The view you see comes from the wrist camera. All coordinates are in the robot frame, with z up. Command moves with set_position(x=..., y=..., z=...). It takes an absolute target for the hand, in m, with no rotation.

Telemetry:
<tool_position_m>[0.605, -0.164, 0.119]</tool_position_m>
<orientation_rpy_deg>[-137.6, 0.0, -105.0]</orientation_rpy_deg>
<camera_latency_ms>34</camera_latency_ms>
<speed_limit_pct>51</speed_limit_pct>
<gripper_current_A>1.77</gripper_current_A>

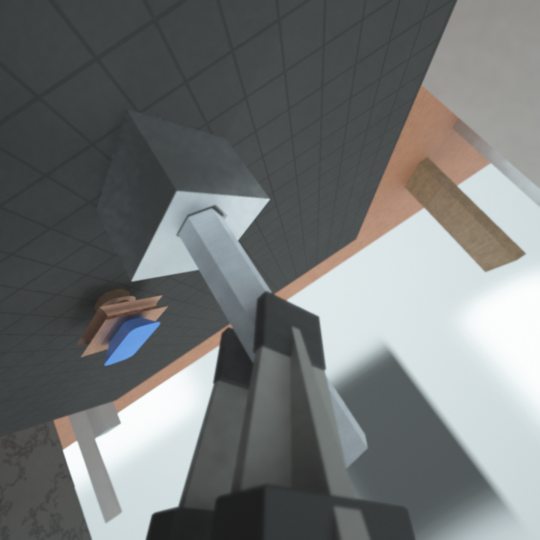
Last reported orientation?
[-137.6, 0.0, -105.0]
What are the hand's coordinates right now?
[0.605, -0.164, 0.119]
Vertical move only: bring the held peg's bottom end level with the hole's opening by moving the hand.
set_position(x=0.605, y=-0.164, z=0.119)
